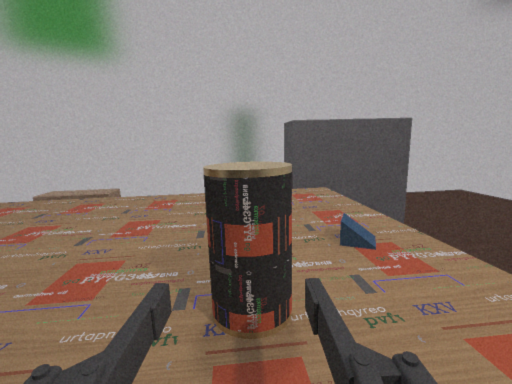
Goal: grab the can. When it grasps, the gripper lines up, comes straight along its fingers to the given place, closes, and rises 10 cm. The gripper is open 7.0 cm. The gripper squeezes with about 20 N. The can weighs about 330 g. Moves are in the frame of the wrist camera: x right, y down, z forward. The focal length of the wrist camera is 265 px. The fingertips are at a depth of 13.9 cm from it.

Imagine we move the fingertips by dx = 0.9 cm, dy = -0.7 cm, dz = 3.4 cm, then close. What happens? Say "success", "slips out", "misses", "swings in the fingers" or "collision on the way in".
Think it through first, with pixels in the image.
Open fingertips: (200, 265) and (308, 262)
Their height above the table: 6.1 cm
Way in: clear.
Between the pads: nothing. They close 0.7 cm short of it.
Answer: misses
